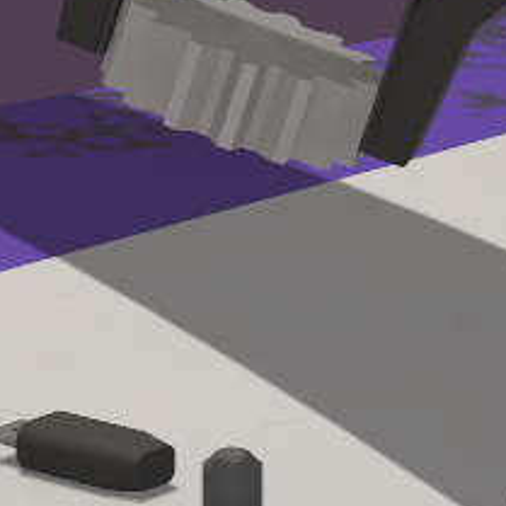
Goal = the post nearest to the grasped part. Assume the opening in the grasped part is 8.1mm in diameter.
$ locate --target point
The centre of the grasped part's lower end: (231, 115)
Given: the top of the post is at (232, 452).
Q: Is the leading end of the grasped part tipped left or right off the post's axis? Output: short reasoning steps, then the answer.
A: Leading end at (231, 115)
10 mm back along its center line: (256, 40)
If it were straight, that would be at (232, 35)
The difference has a component of 23.9 px right
At about 8.21 px/mm, that's 23.9 / 8.21 = 2.9 mm
Its tail end leans asin(2.9 / 10) = 17° that way, so its leading end points left
So: Left

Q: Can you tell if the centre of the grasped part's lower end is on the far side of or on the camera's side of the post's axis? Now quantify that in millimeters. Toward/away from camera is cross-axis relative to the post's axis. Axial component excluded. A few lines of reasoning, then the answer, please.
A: Leading end at (231, 115), post at (232, 452)
Gap along the axis ≈ 44.4 mm
Pushed straight on, it lands at (226, 459)
Its miss has a component of 7.7 px towards the camera
Scale that way ≈ 2.34 px/mm
Offset = 7.7 / 2.34 = 3.3 mm
So: 3.3 mm to the camera's side

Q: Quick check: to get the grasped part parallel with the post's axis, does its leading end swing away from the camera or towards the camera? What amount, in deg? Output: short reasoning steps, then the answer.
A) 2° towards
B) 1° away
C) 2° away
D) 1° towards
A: If it were straight, the grasped part would be seen about 78° from end-on
It's seen about 76° from end-on
Its tail end leans 78 - 76 = 2° towards the camera, so its leading end points away from the camera
So: A

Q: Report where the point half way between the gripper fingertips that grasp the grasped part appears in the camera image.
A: (240, 93)

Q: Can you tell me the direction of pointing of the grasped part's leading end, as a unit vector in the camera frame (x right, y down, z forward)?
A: [-0.33, 0.90, 0.28]
